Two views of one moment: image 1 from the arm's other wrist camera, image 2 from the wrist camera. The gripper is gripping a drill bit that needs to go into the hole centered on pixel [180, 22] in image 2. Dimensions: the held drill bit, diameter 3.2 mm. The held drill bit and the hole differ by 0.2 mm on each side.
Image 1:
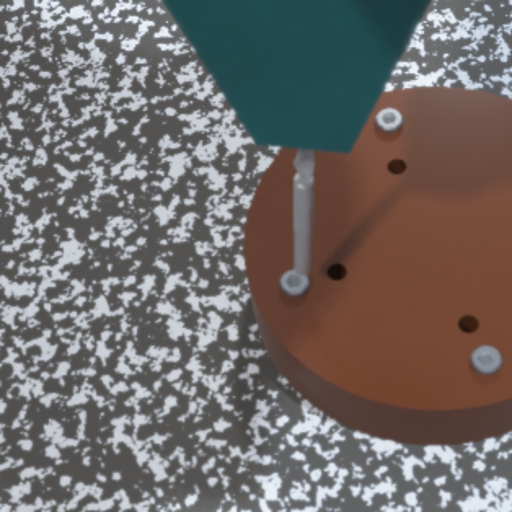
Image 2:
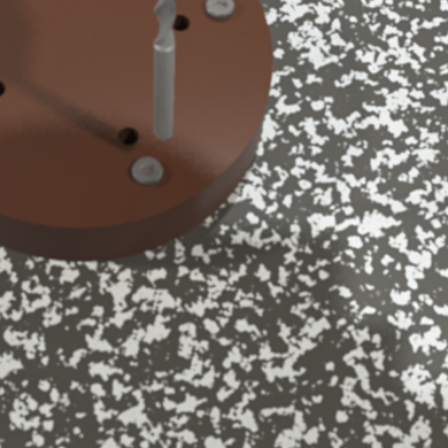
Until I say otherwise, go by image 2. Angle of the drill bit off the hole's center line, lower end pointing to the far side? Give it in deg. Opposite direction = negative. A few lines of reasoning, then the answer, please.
If it were straight, the drill bit would be seen about 29° from end-on
It's seen about 33° from end-on
Its back end leans 33 - 29 = 4° to the far side, so its lower end points to the near side
Answer: -4
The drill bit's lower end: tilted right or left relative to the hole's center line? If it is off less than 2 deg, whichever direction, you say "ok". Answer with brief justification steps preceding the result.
Lower end at (163, 132)
30 mm back along its center line: (164, 20)
If it were straight, that would be at (168, 32)
The difference has a component of 4.7 px left
At about 6.93 px/mm, that's 4.7 / 6.93 = 0.7 mm
Its back end leans asin(0.7 / 30) = 1° that way, so its lower end points right
Answer: ok
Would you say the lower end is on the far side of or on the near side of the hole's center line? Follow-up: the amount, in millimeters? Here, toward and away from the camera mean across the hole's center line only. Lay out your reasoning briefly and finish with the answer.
Image 2: lower end at (163, 132), hole at (180, 22)
Image 1: lower end at (303, 268), hole at (468, 324)
Let g be the gap along the axis, d the offset away from image 2's camera, and s the offset to the right in image 2
s ≈ -1.8 mm
In image 2 it looks -18.2 mm out along the axis: 0.56 g + 0.83 d + 0.01 s = -18.2
In image 1 it looks -28.8 mm across the axis (right is positive): 1.0 d + 0.01 s = -28.8
Solving: g = 10.2 mm, d = -28.8 mm
Answer: 28.8 mm to the near side
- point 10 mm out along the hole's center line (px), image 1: (472, 294)
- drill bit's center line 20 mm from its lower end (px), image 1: (303, 198)
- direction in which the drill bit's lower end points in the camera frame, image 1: [-0.03, 0.46, 0.89]
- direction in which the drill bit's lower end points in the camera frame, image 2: [-0.03, 0.46, 0.89]
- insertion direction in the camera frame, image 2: [-0.05, 0.40, 0.92]
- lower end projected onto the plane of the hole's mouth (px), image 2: (162, 160)
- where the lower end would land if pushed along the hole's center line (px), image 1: (307, 298)
